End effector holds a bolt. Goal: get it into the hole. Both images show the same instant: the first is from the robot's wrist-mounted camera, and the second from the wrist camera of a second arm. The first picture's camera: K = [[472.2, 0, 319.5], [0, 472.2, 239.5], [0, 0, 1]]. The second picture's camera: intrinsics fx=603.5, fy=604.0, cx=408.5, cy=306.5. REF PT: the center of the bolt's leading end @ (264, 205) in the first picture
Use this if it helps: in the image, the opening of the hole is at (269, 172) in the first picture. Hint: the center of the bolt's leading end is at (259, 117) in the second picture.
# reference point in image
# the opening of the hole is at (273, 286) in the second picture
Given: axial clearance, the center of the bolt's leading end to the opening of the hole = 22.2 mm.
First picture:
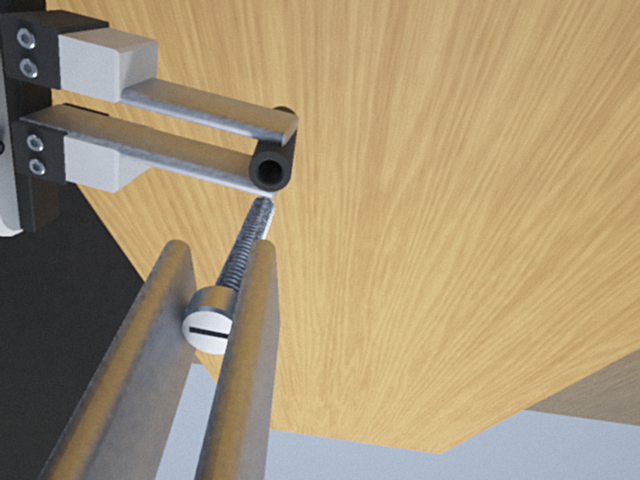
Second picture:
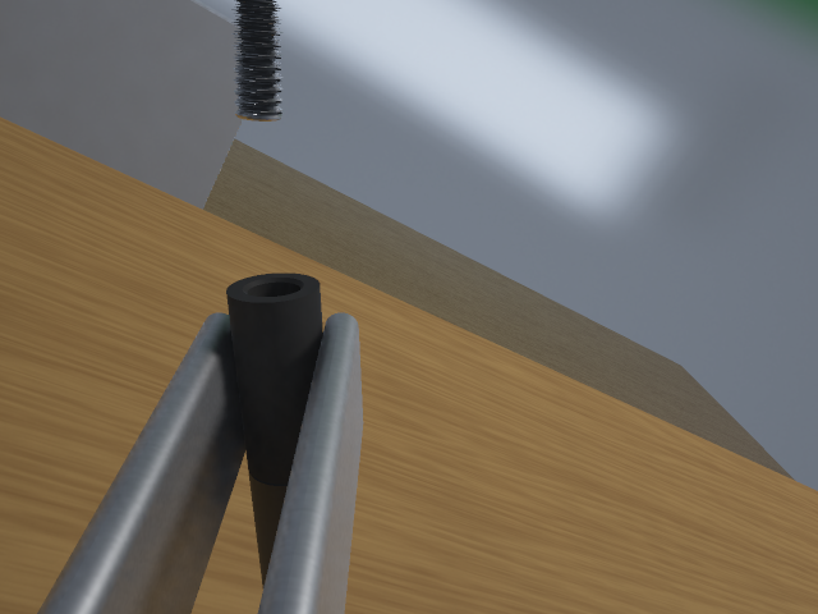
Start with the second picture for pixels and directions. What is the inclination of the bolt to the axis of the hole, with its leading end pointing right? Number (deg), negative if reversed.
-4.2
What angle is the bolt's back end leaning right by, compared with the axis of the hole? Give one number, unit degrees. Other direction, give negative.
4.2
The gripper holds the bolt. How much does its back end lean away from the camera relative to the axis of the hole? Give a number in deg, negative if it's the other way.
-6.5
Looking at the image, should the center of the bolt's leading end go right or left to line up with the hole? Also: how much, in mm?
0 mm
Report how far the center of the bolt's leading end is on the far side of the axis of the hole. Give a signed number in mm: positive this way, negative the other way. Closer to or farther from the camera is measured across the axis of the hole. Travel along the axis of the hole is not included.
1
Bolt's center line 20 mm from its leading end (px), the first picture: (245, 251)
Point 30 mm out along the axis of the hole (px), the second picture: (251, 49)
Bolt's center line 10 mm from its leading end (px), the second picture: (257, 29)
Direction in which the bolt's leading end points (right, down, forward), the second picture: [-0.09, 0.89, 0.44]
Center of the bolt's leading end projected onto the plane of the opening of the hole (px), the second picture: (274, 285)
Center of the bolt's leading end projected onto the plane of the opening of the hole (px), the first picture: (271, 172)
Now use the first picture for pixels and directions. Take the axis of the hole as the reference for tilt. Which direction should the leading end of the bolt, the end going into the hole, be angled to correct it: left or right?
left
